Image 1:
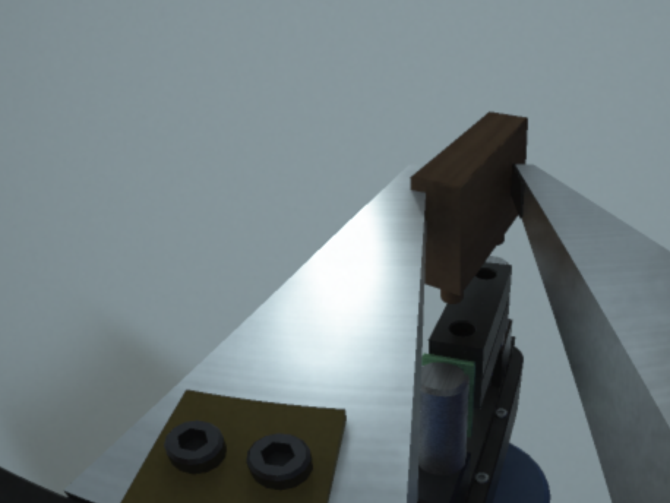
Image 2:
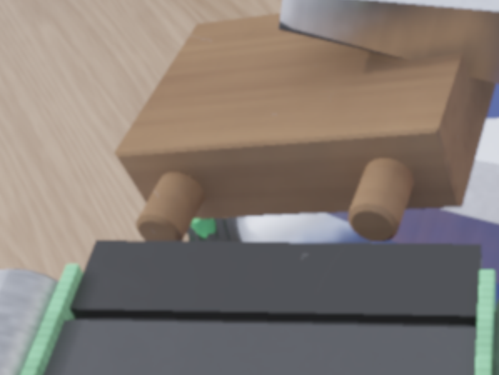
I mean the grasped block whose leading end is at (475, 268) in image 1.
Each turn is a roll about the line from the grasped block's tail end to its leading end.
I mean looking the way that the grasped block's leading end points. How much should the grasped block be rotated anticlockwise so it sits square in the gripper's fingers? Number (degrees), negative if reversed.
28

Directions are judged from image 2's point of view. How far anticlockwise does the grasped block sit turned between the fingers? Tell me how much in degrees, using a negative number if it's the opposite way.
28

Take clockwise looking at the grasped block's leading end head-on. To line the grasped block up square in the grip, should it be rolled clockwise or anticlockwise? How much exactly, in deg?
clockwise, 28°

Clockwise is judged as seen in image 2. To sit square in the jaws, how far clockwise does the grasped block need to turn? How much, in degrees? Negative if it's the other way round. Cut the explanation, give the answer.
28
